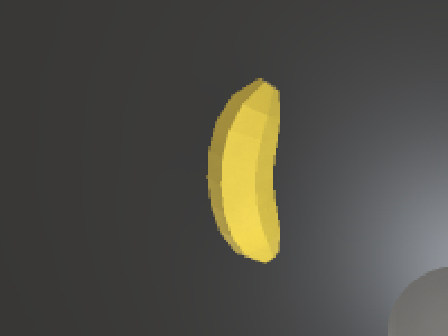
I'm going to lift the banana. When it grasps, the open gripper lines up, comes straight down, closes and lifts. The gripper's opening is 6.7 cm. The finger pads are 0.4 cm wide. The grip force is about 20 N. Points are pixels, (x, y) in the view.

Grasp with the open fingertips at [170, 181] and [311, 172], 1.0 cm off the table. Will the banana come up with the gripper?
Yes.
